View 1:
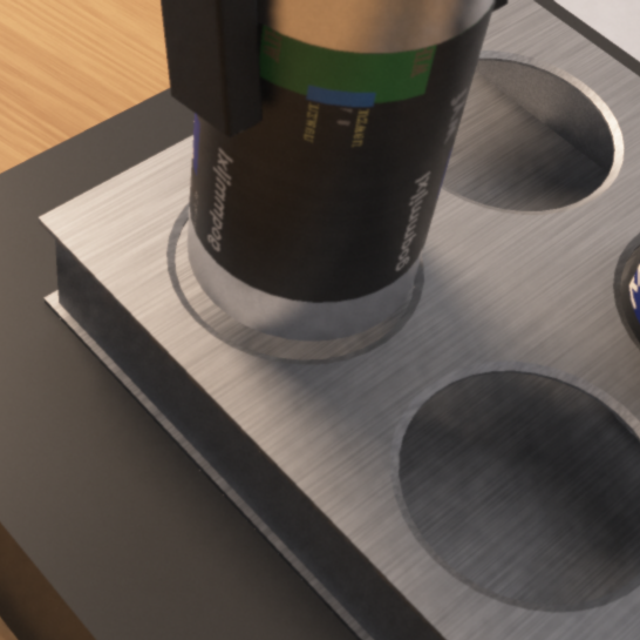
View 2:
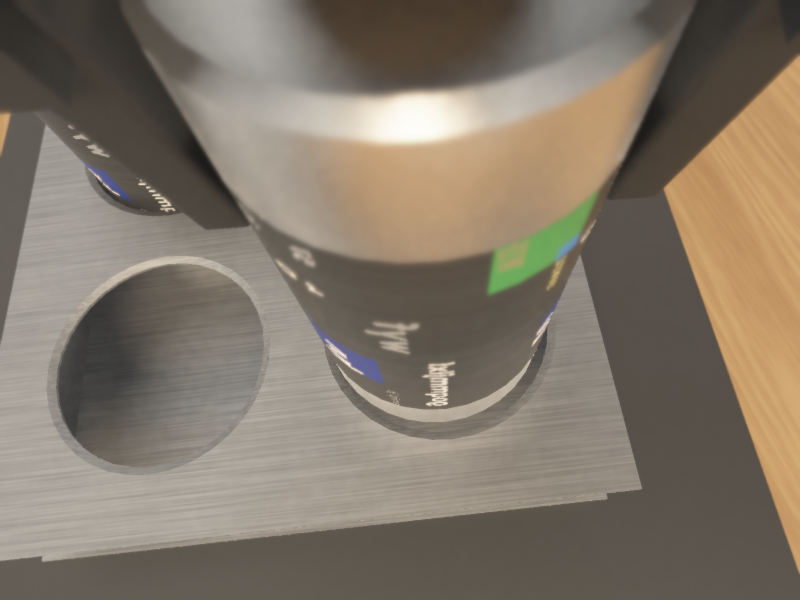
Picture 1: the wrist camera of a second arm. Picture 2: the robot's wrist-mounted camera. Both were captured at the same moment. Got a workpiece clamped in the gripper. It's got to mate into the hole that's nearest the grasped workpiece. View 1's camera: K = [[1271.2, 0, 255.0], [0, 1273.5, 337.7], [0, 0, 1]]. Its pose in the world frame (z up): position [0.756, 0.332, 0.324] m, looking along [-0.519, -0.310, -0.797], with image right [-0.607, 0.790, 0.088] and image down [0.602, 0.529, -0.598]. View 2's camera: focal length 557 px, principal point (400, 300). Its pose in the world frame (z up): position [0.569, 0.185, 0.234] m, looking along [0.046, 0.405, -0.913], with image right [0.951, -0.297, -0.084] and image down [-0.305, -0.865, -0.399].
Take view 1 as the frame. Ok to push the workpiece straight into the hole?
Yes. It's lined up and straight, so slide it straight in.
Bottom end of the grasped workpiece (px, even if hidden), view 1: (301, 253)
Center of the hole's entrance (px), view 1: (296, 259)
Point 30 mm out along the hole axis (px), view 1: (311, 169)
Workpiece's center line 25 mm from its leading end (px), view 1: (314, 179)
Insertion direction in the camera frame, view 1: [-0.09, 0.60, 0.80]
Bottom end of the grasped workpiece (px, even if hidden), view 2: (432, 319)
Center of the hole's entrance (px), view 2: (437, 321)
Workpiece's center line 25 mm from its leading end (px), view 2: (429, 278)
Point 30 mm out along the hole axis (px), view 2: (434, 270)
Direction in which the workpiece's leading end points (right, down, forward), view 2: [0.08, 0.40, 0.91]
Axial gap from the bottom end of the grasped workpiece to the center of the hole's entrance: 1 mm
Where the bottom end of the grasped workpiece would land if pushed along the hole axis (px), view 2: (432, 321)
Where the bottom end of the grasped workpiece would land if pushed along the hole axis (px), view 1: (300, 257)
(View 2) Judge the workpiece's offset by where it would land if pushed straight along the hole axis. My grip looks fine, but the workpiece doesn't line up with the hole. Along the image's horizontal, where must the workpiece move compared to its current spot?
To the right of it.
